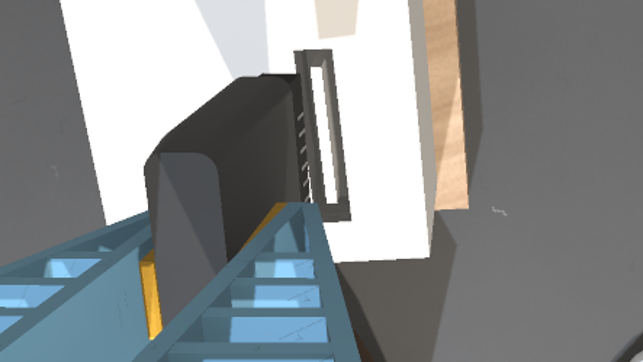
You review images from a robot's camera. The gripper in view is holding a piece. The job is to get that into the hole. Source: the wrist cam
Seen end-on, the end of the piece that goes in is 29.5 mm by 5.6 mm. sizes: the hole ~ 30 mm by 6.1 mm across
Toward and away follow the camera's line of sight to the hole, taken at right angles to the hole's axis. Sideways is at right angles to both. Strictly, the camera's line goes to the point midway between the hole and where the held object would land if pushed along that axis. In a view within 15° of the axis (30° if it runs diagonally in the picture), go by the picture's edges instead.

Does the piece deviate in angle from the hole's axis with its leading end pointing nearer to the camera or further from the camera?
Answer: further
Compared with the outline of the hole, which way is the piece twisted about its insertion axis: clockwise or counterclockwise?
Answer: It's twisted clockwise.
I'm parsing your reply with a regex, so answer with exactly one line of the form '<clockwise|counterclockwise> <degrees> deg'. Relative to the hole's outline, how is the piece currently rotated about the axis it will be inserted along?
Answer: clockwise 2 deg
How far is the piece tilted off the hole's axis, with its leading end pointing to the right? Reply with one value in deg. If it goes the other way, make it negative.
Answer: 6
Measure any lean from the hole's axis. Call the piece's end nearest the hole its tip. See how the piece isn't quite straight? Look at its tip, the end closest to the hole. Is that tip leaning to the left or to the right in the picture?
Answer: Right
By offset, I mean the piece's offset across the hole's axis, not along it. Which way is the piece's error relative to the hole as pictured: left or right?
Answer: Left
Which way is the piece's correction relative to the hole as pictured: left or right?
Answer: Right
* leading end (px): (289, 169)
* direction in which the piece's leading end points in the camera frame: [-0.01, -0.34, 0.94]
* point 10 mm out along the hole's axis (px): (315, 160)
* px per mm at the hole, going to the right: 6.3
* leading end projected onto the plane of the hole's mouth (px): (304, 133)
